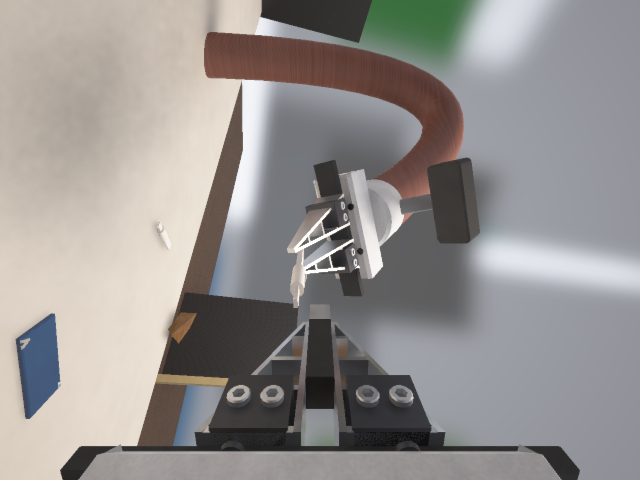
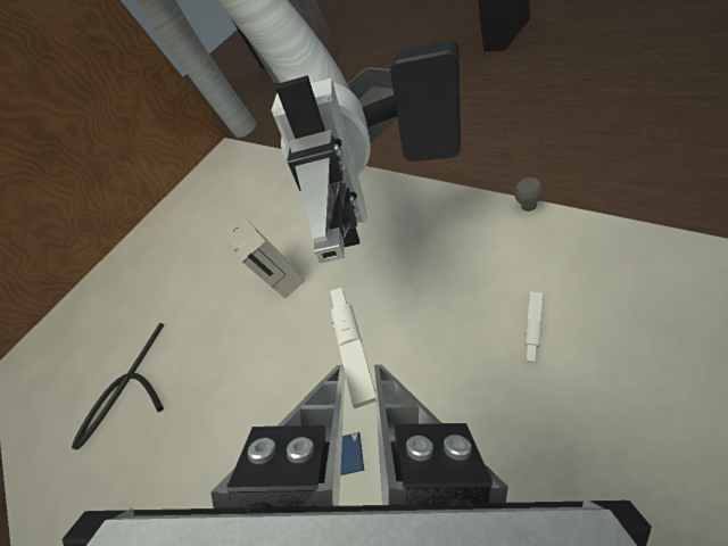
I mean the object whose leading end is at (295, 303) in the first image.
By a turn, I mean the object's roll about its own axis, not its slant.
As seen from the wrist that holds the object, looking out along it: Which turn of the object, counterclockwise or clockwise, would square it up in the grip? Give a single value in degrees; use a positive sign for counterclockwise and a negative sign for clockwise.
-14
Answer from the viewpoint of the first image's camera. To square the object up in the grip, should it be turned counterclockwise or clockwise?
counterclockwise
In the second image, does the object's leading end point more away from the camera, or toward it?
away
